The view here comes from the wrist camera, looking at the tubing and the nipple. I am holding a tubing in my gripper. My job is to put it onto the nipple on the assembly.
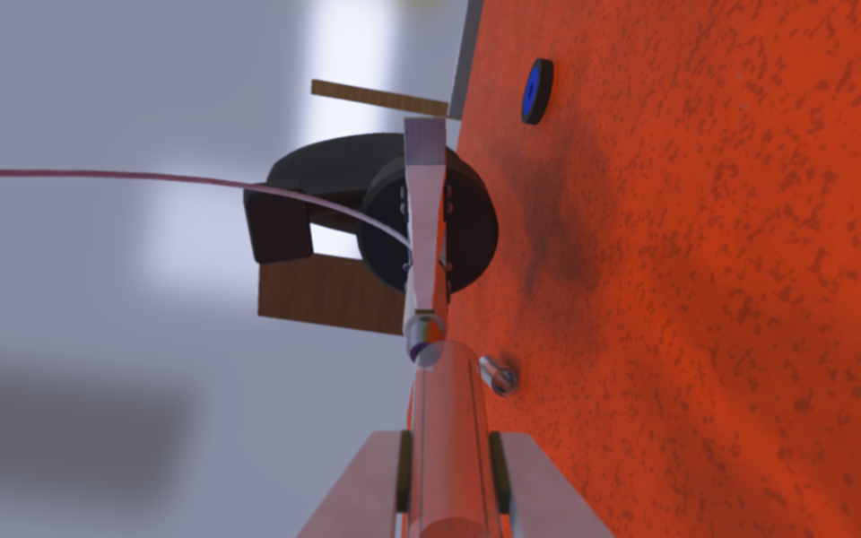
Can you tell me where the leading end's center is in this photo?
(447, 366)
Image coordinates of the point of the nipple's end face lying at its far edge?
(425, 366)
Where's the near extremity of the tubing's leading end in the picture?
(447, 339)
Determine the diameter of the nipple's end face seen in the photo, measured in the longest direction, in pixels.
30
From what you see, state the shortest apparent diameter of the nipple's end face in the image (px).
25
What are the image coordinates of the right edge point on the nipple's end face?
(440, 354)
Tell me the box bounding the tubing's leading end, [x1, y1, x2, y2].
[415, 339, 479, 390]
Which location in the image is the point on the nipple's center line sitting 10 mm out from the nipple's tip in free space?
(424, 373)
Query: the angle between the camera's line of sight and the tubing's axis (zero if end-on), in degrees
40
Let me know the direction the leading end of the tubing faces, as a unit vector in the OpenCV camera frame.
[0.00, -0.47, 0.88]
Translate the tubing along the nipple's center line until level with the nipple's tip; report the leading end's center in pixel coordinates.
(445, 325)
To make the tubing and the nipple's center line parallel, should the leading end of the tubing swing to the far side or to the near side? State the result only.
far side
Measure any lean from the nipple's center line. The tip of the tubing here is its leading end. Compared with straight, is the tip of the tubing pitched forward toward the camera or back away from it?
The tip is pitched forward toward the camera.
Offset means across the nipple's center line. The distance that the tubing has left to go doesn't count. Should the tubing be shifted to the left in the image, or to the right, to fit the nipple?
It should be shifted to the left.
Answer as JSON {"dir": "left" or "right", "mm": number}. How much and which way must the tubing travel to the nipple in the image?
{"dir": "left", "mm": 6.9}
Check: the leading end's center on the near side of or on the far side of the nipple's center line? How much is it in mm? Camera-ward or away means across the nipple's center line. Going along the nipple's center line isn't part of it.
11.4 mm to the near side
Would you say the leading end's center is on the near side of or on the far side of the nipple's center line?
near side
